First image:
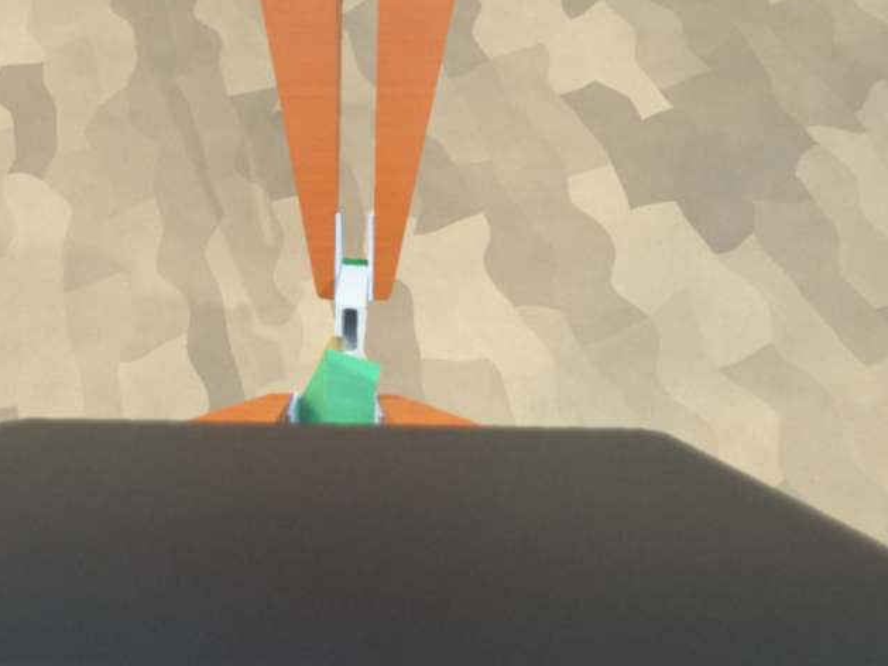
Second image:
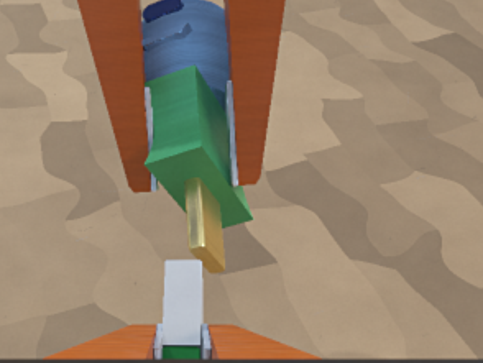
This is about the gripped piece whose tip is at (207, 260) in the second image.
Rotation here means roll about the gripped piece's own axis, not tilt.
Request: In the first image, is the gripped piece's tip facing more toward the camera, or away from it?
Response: Away
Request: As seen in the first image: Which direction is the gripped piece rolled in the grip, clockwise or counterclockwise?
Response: Clockwise
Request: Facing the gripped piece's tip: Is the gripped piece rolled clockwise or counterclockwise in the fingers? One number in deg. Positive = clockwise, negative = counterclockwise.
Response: -22
